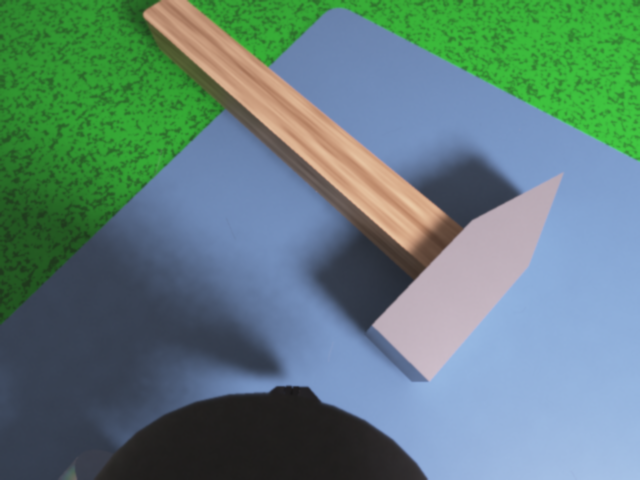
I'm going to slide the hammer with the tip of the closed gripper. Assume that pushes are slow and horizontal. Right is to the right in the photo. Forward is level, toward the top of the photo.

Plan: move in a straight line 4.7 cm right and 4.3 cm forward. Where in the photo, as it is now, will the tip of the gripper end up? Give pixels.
[414, 273]

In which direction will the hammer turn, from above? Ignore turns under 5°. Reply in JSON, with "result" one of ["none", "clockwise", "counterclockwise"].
{"result": "none"}
